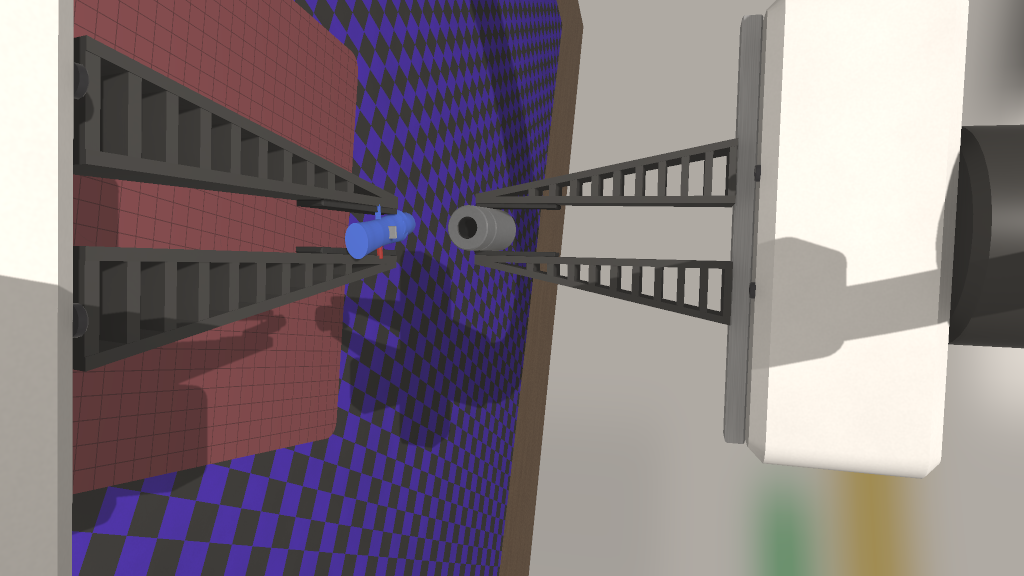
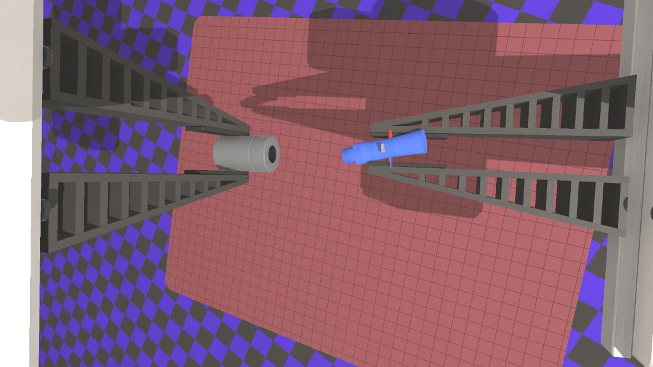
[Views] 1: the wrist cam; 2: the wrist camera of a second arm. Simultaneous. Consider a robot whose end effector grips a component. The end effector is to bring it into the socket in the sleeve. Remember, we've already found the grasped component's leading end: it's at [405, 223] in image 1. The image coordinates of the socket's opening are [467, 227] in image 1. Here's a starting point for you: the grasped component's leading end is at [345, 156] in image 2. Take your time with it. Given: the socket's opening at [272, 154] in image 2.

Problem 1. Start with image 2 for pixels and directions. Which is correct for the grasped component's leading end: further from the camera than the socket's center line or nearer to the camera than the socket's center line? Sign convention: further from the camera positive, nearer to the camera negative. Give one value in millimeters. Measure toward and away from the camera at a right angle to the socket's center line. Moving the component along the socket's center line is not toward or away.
5
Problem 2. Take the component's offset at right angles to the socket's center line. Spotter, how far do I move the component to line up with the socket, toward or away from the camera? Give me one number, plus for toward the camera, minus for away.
+5 mm
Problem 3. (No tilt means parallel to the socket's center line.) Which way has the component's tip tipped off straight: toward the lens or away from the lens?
Away from the lens, by 11°.
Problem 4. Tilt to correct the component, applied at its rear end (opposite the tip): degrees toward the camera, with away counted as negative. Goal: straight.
-11°
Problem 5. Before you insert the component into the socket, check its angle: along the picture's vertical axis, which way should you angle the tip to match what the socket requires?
Up
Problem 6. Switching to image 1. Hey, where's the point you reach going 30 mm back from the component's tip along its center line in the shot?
[359, 239]
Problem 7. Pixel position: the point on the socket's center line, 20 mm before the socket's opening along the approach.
[436, 225]
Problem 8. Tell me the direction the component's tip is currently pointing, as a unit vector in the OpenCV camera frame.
[0.21, -0.22, 0.95]
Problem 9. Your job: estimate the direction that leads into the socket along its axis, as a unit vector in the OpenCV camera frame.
[0.40, -0.04, 0.92]
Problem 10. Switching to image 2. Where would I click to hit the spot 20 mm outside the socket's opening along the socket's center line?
[319, 155]
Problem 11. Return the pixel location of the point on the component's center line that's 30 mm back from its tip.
[419, 142]
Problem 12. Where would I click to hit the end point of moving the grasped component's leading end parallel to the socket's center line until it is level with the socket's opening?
[277, 154]
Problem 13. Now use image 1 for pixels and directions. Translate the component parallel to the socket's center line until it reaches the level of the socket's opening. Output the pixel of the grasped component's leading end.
[453, 227]
